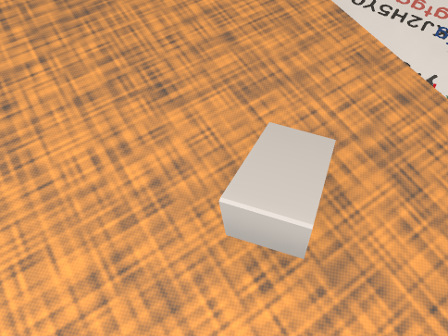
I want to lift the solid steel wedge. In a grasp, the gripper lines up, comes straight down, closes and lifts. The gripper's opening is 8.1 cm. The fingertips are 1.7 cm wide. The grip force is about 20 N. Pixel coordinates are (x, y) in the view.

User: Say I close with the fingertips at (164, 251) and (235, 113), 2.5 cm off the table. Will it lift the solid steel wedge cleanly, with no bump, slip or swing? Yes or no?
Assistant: No
